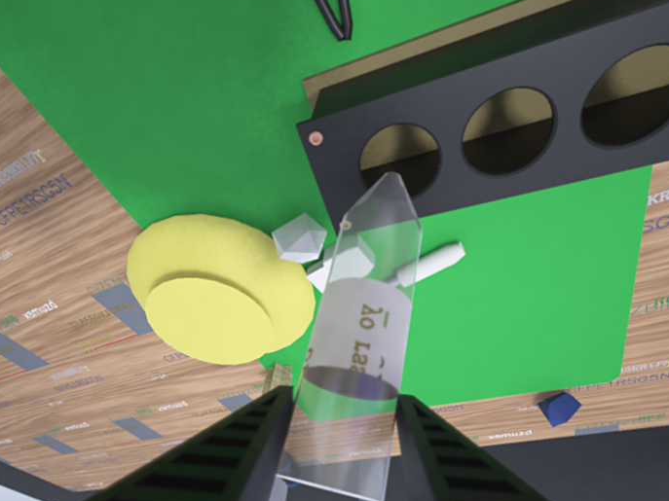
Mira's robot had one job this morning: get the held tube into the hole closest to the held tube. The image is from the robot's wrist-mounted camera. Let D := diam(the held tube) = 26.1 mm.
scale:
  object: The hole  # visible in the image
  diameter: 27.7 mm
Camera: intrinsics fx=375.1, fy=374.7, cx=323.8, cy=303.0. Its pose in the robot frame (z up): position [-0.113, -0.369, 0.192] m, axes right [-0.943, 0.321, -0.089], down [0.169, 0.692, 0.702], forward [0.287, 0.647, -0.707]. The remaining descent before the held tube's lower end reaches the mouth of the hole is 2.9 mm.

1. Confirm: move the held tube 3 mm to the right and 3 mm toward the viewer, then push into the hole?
Not yet. Swing the held tube's rear end 12.0° to the right and 15.3° toward the viewer, pivoting on its leading end. Then make that move, and slide it straight in.

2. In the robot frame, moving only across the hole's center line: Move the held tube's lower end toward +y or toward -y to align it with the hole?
-y

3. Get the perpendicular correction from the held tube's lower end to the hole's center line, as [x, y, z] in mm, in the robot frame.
[-3.2, -2.6, 0.0]

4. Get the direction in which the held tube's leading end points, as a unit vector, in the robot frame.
[-0.23, -0.24, -0.94]
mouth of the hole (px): (399, 166)
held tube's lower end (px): (392, 178)
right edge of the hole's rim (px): (439, 158)
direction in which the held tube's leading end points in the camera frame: [0.23, -0.86, 0.45]
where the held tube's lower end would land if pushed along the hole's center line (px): (391, 175)
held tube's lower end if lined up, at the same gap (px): (399, 169)
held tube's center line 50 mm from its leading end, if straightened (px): (399, 268)
